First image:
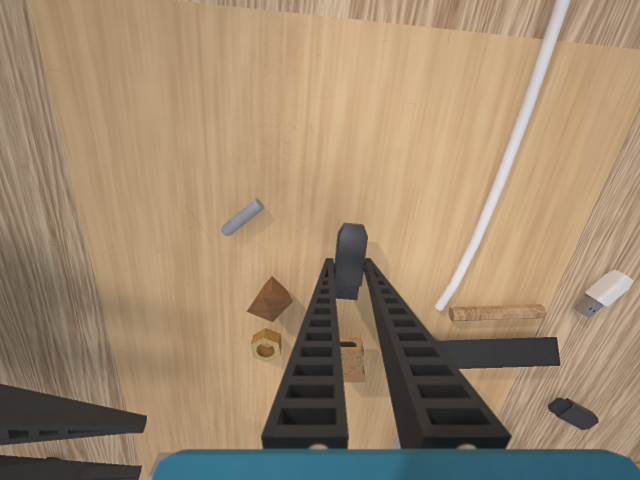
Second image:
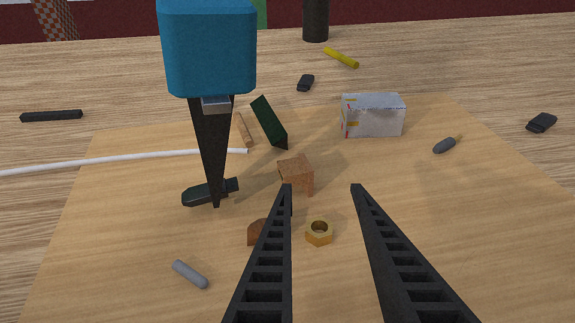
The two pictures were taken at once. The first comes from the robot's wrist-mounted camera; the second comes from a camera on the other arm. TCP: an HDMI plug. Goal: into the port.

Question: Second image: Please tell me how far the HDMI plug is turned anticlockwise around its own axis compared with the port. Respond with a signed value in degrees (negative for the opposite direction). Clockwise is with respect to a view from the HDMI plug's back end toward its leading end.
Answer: -1

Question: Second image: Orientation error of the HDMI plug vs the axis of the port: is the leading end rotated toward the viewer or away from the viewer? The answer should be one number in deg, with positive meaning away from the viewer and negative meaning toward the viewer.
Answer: -11

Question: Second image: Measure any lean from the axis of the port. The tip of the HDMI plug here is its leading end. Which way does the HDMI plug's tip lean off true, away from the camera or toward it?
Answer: Toward

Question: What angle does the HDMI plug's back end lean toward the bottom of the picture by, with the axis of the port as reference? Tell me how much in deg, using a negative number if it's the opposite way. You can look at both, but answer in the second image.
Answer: 4

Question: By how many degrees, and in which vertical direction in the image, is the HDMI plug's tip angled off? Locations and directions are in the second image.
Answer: 4° up

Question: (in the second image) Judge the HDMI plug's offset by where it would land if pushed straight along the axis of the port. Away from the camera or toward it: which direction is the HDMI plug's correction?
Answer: Away from the camera.

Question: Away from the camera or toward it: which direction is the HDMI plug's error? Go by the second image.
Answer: Toward the camera.

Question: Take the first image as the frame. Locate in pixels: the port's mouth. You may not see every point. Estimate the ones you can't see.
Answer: (345, 344)

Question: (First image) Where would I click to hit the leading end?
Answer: (345, 298)

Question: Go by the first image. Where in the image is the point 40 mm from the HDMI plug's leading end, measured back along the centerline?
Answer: (352, 231)

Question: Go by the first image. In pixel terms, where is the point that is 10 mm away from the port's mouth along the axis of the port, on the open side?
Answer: (346, 331)

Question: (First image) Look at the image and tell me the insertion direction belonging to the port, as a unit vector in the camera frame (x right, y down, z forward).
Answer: [0.00, 0.92, 0.39]

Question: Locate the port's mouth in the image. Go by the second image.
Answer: (280, 174)

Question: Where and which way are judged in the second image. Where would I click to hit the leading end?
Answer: (237, 184)

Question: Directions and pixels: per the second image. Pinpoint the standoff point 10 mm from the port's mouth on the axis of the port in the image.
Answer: (268, 177)

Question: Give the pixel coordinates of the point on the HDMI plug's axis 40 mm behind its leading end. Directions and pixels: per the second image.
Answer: (188, 197)

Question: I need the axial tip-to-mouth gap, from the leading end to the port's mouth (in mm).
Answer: 35.3 mm

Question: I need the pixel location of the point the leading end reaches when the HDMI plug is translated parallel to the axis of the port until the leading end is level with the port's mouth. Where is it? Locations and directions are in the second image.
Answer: (281, 175)

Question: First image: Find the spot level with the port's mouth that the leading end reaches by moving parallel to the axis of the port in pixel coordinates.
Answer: (343, 344)
